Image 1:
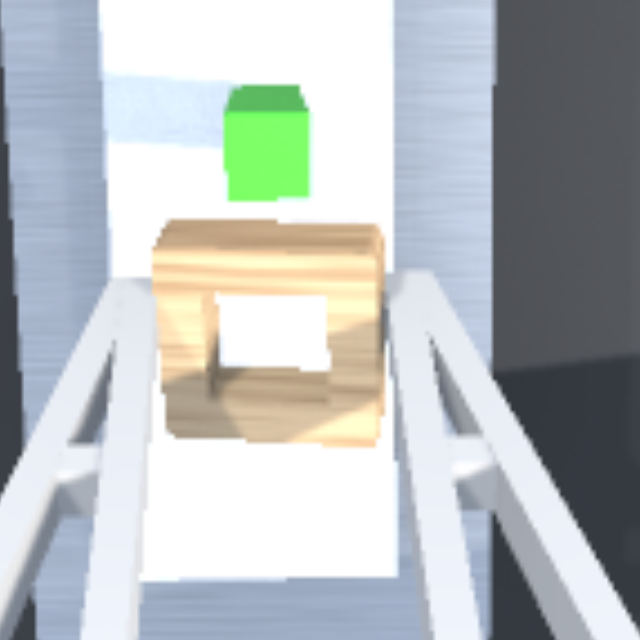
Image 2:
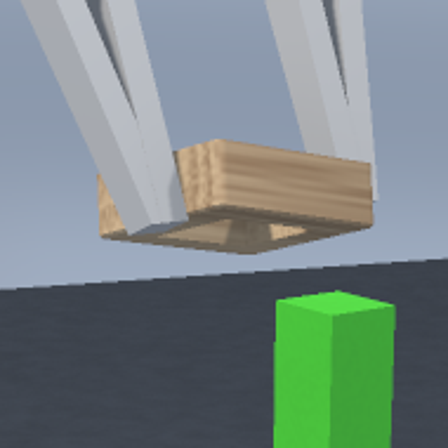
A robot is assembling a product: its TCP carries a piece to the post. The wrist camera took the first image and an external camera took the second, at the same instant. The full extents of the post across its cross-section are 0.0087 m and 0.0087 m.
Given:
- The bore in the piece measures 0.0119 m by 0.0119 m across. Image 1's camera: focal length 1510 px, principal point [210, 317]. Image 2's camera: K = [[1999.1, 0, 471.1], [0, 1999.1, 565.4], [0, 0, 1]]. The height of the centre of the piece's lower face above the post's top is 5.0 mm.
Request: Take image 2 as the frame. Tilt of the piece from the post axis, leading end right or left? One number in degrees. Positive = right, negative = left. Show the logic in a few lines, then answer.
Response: Leading end at [236, 233]
10 mm back along its center line: [232, 139]
If it were straight, that would be at [237, 138]
The difference has a component of 5.5 px left
At about 9.5 px/mm, that's 5.5 / 9.5 = 0.6 mm
Its tail end leans asin(0.6 / 10) = 3° that way, so its leading end points right
Answer: 3

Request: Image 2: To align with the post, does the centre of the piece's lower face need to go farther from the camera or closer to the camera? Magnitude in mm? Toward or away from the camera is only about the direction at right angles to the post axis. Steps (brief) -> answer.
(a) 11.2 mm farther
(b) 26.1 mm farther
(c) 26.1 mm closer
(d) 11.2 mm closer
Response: Leading end at [236, 233], post at [335, 302]
Gap along the axis ≈ 5.0 mm
Pushed straight on, it lands at [236, 279]
Its miss has a component of 21.1 px farther from the camera
Scale that way ≈ 1.89 px/mm
Offset = 21.1 / 1.89 = 11.2 mm
Answer: d

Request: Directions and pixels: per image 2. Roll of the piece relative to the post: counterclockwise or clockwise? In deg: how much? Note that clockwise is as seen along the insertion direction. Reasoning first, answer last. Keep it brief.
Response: Across its leading end, its midline runs from [156, 223] to [312, 242]
Matched to the post, that would run from [156, 223] to [312, 242]
So it's rolled about 0°
Answer: 0°

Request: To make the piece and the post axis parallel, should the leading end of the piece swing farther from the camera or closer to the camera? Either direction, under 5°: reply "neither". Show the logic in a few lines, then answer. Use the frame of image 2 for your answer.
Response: If it were straight, the piece would be seen about 80° from end-on
It's seen about 100° from end-on
Its tail end leans 100 - 80 = 20° farther from the camera, so its leading end points closer to the camera
Answer: farther
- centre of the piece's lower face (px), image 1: [277, 315]
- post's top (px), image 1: [267, 157]
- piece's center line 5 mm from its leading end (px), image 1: [269, 341]
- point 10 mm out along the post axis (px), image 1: [268, 168]
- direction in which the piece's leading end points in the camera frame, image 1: [0.20, -0.49, 0.85]
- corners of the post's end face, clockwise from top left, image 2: [275, 300], [338, 291], [395, 305], [332, 315]
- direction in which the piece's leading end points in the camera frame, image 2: [0.04, 1.00, -0.01]
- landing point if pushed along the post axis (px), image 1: [276, 305]

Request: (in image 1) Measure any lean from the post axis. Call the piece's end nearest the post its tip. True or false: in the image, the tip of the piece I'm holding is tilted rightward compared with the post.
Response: True

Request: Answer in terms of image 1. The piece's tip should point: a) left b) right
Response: a

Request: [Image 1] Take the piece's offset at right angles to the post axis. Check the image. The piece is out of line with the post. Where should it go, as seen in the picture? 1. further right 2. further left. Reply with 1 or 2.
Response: 2

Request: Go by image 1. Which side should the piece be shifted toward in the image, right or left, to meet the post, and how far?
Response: Left, 1.1 mm
